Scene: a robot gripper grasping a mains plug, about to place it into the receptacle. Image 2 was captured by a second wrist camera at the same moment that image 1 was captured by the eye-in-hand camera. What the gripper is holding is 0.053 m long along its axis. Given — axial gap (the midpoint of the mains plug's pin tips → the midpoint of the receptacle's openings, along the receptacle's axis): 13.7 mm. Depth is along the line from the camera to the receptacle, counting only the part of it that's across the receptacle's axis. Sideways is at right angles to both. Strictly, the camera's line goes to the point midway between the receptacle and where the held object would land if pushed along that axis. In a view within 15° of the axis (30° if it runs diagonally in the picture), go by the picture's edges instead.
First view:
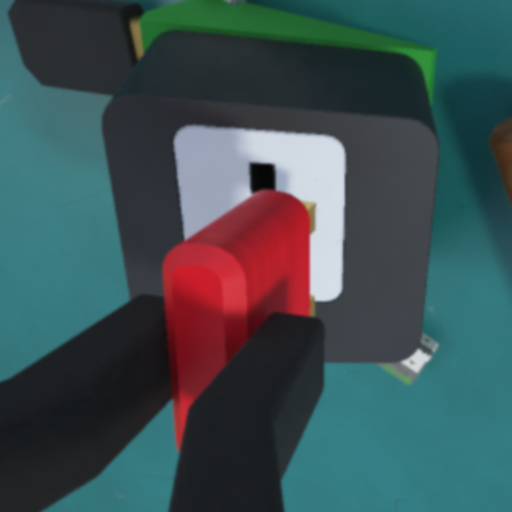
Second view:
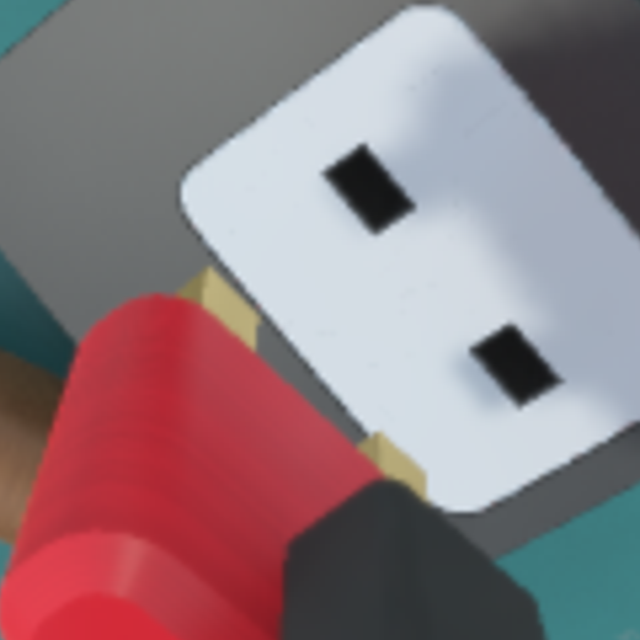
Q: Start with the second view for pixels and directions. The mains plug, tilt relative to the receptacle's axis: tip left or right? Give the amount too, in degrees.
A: 15° left
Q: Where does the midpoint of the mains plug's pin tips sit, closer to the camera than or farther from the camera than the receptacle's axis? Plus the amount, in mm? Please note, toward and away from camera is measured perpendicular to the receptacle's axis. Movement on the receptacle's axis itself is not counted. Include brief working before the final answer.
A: The second view: tip at (303, 383), receptacle at (442, 279)
The first view: tip at (307, 261), receptacle at (264, 221)
Let g be the gap along the axis, d the offset away from the second view's camera, and s the offset to the right in the second view
s ≈ -5.5 mm
In the second view it looks 14.4 mm out along the axis: 0.51 g + 0.86 d + 0.03 s = 14.4
In the first view it looks 6.7 mm out along the axis: 0.49 g - 0.46 d - 0.74 s = 6.7
Solving: g = 13.7 mm, d = 8.8 mm
Answer: 8.8 mm farther
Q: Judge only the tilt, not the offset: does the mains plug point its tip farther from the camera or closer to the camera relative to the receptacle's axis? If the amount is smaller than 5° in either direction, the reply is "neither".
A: farther
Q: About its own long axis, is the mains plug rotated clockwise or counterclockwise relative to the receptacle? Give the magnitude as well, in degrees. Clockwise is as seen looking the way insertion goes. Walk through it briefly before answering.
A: Across its tip, its midline runs from (192, 277) to (409, 481)
Matched to the receptacle, that would run from (194, 275) to (406, 483)
So it's rolled about 1° counterclockwise
Answer: 1° counterclockwise
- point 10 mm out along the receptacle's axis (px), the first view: (260, 243)
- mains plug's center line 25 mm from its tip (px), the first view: (266, 305)
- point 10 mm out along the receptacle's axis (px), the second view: (413, 328)
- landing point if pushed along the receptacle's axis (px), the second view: (351, 314)
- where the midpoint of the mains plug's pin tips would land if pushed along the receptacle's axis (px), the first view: (310, 231)
